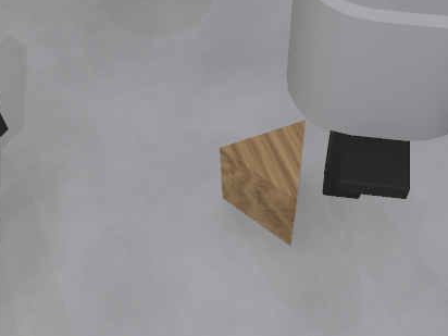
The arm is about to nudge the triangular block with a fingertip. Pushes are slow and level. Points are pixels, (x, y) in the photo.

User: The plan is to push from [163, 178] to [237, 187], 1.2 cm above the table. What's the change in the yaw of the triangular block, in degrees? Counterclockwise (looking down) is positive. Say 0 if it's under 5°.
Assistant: 0
